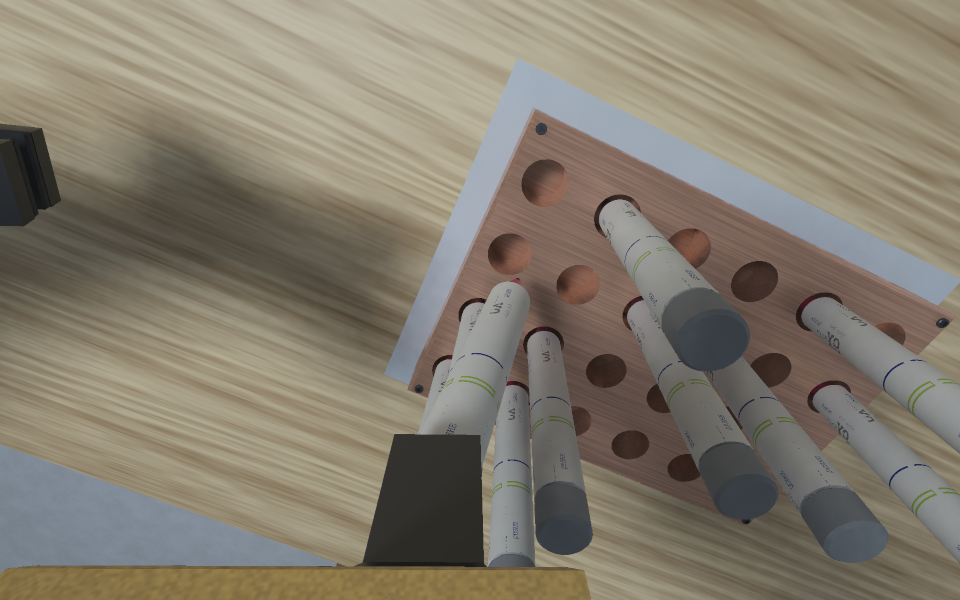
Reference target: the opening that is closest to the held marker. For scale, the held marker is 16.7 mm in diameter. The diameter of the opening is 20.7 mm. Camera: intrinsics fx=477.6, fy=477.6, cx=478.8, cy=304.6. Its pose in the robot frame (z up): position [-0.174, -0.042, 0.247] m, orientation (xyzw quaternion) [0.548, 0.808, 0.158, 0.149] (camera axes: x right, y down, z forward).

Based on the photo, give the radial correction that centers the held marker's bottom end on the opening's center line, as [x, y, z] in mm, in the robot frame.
[-4.0, -5.7, 0.0]

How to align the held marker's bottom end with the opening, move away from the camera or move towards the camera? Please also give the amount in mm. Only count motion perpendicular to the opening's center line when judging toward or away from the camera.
towards, 6 mm

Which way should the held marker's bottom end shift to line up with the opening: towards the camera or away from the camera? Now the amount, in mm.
towards, 6 mm

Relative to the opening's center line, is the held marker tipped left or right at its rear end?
left

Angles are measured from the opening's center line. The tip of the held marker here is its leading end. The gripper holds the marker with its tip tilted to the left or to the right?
The tip is tilted to the right.

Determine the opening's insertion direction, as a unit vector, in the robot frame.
[0.00, 0.00, -1.00]

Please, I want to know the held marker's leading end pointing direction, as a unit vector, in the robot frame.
[-0.06, 0.14, -0.99]

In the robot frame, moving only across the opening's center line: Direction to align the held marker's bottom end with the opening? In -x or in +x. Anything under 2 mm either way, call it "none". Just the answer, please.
-x
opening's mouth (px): (509, 254)
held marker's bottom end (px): (517, 279)
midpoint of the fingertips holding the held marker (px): (438, 492)
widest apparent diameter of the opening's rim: 44 px
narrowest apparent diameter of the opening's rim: 42 px
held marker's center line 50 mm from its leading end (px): (497, 332)
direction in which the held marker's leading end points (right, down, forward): [0.22, -0.42, 0.88]
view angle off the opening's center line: 18.8°
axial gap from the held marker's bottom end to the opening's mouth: 17 mm
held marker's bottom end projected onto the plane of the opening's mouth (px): (517, 266)
